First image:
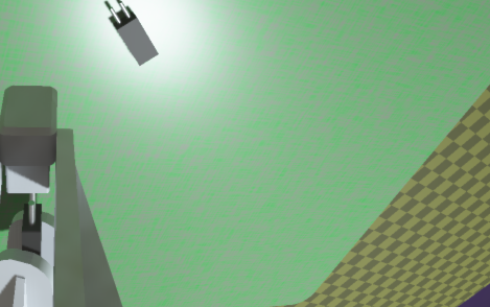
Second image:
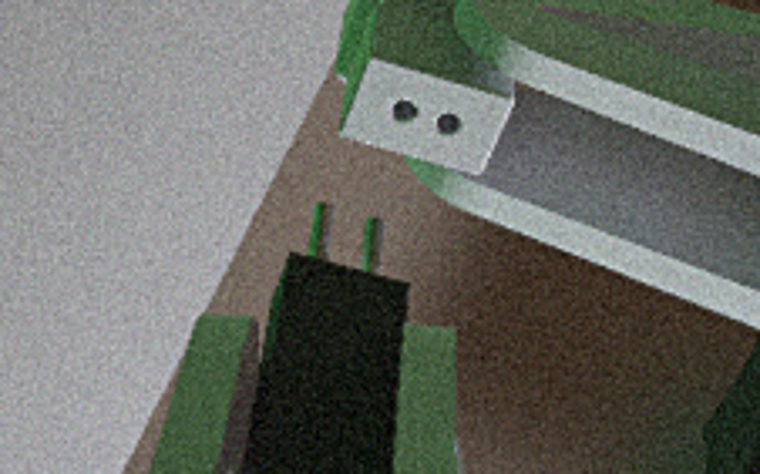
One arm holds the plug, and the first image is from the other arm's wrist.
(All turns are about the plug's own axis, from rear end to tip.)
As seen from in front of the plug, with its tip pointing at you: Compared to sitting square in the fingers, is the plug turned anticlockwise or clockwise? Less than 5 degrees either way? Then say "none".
Anticlockwise
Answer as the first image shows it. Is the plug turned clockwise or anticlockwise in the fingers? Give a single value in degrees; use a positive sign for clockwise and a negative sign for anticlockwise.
-15
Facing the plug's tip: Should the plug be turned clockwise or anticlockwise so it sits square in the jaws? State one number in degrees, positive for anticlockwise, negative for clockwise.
-15
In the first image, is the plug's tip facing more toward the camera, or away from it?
Toward
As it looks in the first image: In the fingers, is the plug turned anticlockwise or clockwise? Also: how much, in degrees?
Anticlockwise, 15 degrees
